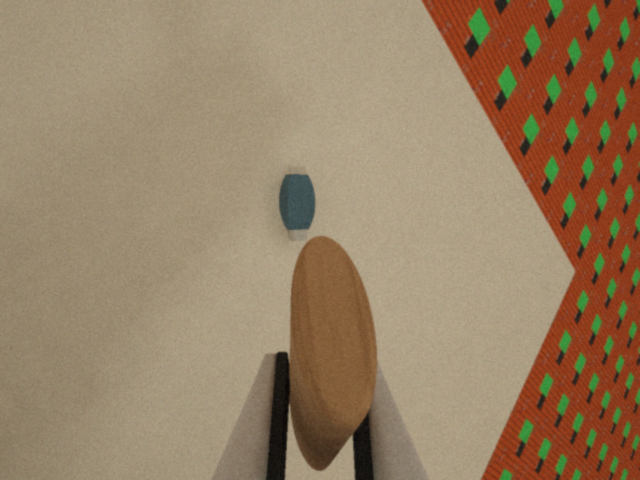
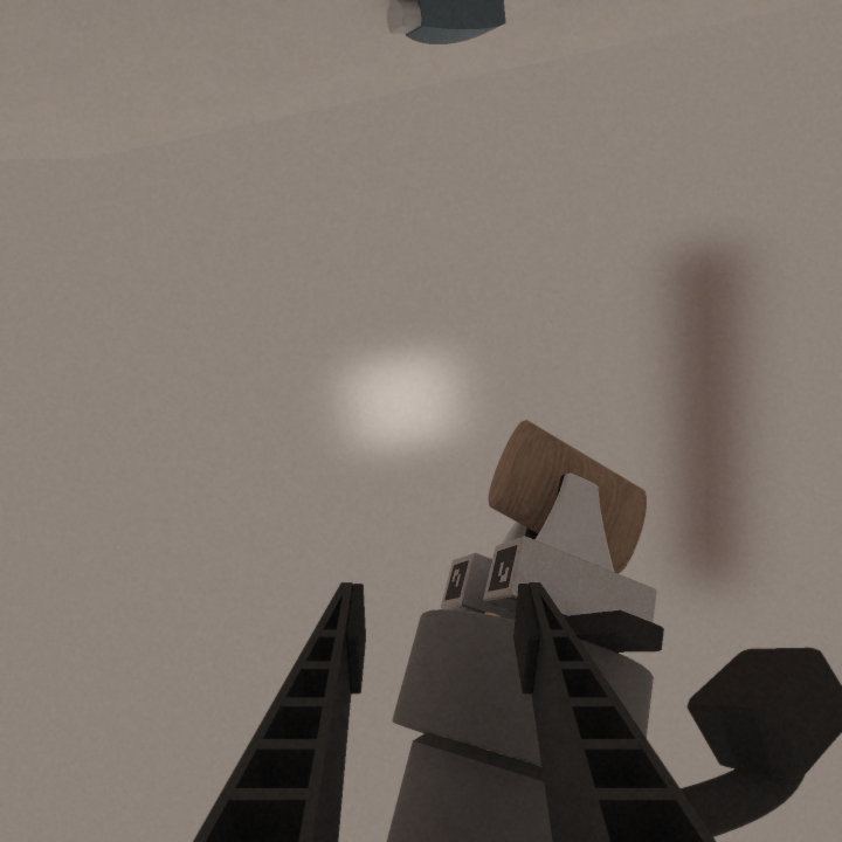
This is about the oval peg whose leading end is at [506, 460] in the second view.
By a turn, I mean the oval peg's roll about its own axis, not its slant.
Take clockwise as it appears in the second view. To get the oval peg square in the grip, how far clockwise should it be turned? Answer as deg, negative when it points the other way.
-6.7
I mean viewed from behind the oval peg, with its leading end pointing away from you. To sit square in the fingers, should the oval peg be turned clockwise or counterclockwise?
clockwise
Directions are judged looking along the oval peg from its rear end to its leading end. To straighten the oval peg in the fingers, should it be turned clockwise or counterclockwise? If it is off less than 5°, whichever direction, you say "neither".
clockwise
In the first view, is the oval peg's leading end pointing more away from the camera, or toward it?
away
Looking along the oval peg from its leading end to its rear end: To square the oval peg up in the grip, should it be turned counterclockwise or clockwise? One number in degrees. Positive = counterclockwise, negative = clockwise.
+6.7
